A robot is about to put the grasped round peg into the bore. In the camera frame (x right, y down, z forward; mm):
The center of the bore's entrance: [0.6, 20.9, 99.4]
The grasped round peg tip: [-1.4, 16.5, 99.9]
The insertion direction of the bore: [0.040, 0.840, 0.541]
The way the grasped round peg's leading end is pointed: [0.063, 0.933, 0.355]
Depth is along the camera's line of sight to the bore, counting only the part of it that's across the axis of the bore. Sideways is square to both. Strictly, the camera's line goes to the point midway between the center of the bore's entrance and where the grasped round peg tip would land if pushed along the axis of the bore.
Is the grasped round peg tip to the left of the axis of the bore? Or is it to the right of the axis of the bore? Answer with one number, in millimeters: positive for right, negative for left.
-1.7
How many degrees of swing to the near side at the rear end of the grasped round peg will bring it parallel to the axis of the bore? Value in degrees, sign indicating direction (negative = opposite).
12
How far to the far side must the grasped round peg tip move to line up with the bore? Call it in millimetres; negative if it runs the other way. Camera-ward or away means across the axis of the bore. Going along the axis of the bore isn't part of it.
-2.9
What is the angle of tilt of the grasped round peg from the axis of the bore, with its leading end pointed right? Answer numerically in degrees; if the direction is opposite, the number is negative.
1
